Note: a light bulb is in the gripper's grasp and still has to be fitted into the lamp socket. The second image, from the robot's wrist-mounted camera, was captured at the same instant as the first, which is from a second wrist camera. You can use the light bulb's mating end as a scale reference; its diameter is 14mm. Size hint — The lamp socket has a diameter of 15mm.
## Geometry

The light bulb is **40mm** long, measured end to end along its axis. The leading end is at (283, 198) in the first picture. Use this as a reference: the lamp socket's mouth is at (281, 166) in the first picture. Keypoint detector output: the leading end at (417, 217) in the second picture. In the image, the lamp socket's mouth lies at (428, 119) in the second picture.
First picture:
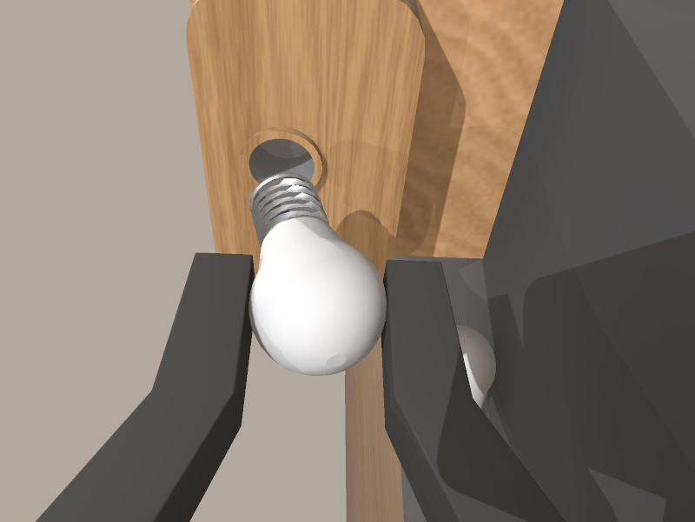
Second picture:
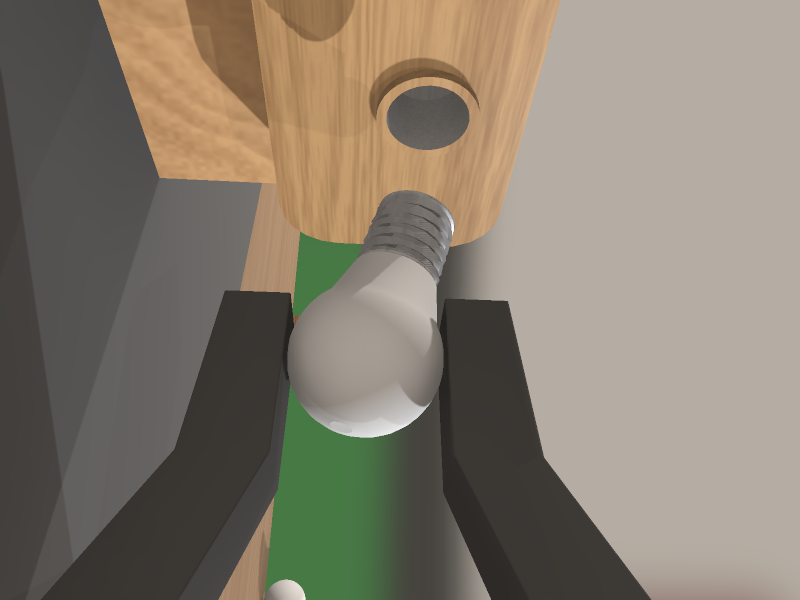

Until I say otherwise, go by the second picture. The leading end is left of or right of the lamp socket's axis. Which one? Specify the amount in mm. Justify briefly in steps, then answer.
Leading end at (417, 217), lamp socket at (428, 119)
Gap along the axis ≈ 18.4 mm
Pushed straight in, it lands at (416, 141)
Its miss has a component of 12.2 px left
Scale that way ≈ 5.46 px/mm
Offset = 12.2 / 5.46 = 2.2 mm
Final answer: Left, 2.2 mm

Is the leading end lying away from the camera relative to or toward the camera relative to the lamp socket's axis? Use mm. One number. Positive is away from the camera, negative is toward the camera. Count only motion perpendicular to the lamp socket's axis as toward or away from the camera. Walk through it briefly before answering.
The second picture: leading end at (417, 217), lamp socket at (428, 119)
The first picture: leading end at (283, 198), lamp socket at (281, 166)
Let g be the gap along the axis, d the offset away from the second picture's camera, and s the offset to the right in the second picture
s ≈ -2.2 mm
In the second picture it looks 16.1 mm out along the axis: 0.67 g + 0.74 d + 0.01 s = 16.1
In the first picture it looks 6.3 mm out along the axis: 0.59 g - 0.79 d + 0.18 s = 6.3
Solving: g = 18.3 mm, d = 5.2 mm
Final answer: 5.2

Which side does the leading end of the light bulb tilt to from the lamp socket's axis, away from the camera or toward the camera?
Away

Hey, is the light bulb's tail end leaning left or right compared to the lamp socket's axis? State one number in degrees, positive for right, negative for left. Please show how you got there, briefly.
Leading end at (417, 217)
30 mm back along its center line: (363, 364)
If it were straight, that would be at (418, 373)
The difference has a component of 54.7 px left
At about 6.77 px/mm, that's 54.7 / 6.77 = 8.1 mm
Its tail end leans asin(8.1 / 30) = 16° that way, so its leading end points right
Final answer: -16
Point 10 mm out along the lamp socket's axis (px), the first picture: (278, 193)
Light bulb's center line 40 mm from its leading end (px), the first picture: (335, 359)
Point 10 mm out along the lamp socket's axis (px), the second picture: (429, 159)
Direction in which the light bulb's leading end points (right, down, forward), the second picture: [0.27, -0.80, 0.54]
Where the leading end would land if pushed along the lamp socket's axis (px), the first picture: (288, 147)

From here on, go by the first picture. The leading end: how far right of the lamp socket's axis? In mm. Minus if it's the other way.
1.1

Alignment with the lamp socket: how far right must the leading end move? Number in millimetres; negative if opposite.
-1.1
